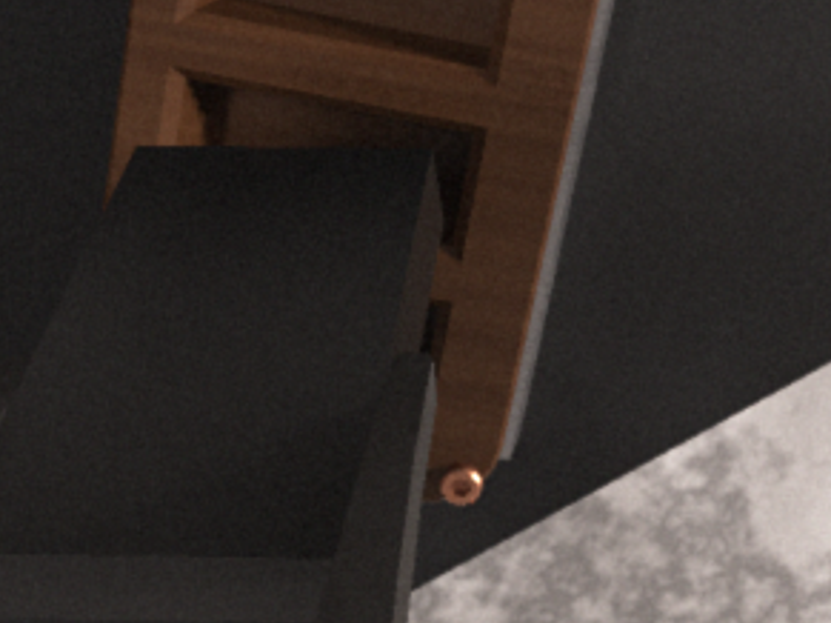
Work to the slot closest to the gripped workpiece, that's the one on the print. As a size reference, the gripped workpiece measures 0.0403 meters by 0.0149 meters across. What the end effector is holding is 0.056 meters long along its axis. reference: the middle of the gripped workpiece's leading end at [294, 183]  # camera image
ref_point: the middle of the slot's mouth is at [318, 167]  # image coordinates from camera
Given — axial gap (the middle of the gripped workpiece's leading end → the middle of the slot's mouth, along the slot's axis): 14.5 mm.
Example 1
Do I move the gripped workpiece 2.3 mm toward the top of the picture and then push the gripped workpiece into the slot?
No. That move goes the wrong way. Swing the gripped workpiece's rear end 3.4 degrees to the right and 28.3 degrees toward the top of the picture, pivoting on its leading end. Turn it 12.8 degrees clockwise, as seen from its rear end. Shift the gripped workpiece 2.3 mm toward the bottom of the picture. Then slide it straight in.
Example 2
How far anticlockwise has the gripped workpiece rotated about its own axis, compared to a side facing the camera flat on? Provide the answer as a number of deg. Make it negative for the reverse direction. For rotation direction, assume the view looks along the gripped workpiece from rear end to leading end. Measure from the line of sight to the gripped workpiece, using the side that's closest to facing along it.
22.5
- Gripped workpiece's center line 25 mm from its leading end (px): [245, 333]
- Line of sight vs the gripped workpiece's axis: 49.5 degrees
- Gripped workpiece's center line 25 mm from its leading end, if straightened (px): [244, 252]
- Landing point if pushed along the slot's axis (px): [317, 153]
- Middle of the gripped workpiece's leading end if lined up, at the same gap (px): [296, 199]
